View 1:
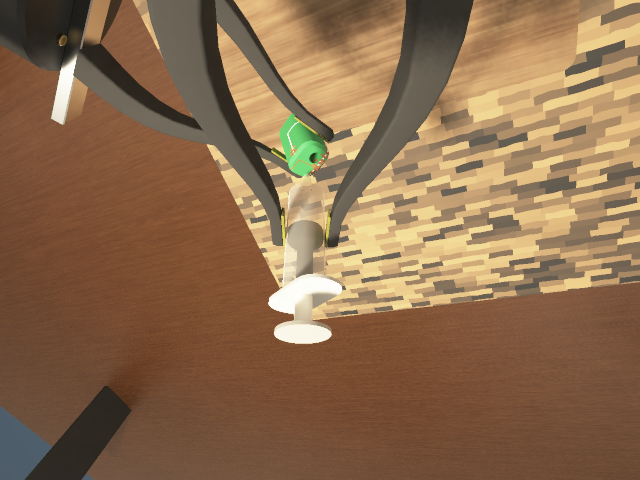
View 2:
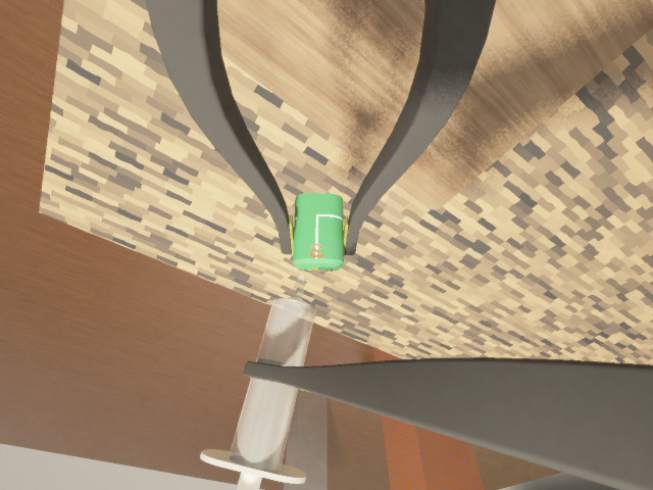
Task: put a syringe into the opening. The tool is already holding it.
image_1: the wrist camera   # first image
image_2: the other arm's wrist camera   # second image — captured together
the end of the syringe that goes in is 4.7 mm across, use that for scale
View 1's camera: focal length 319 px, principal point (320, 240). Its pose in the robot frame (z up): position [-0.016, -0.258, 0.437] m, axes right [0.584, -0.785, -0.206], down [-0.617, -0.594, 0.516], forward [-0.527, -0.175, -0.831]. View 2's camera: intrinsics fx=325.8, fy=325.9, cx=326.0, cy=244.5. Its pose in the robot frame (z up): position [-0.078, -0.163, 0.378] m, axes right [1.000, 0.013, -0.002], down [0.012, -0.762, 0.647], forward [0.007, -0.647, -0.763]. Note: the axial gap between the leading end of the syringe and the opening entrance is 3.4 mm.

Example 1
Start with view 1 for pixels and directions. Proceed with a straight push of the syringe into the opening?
Not yet. Swing the syringe's tail end 15° right, pivoting on its tip. Move the syringe 0.0074 m right and 0.0067 m towards the camera. Then guide it straight in.
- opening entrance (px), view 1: (315, 157)
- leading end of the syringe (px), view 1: (307, 176)
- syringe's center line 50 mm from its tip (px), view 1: (304, 258)
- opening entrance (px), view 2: (325, 268)
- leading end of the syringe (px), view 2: (301, 276)
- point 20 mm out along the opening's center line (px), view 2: (325, 317)
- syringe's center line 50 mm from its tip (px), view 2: (268, 407)
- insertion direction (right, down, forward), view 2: [0.01, -0.95, 0.30]
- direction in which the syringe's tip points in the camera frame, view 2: [0.20, -0.88, 0.44]
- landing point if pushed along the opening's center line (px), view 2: (302, 268)
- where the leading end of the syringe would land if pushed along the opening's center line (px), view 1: (305, 172)
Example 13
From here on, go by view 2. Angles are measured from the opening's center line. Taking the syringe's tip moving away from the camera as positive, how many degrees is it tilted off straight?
9°
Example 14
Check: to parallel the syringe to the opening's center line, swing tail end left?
no
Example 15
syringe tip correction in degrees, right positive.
-12
